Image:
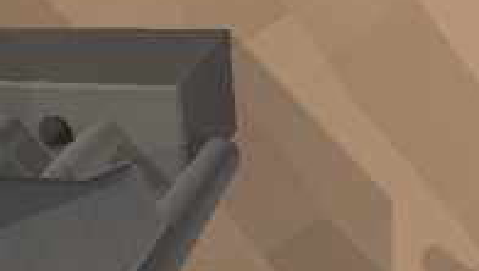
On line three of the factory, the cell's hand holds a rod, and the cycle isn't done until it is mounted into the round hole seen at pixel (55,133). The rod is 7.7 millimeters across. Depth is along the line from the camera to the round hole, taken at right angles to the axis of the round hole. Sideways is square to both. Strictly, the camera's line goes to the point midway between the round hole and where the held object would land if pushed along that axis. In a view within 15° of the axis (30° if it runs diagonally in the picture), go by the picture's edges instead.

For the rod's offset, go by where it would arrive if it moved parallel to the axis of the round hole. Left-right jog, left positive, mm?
28.2 mm

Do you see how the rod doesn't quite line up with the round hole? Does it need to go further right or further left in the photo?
It needs to go further left.

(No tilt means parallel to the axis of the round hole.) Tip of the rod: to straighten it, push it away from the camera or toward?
Toward

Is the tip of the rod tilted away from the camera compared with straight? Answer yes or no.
yes

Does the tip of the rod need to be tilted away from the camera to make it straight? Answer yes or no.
no
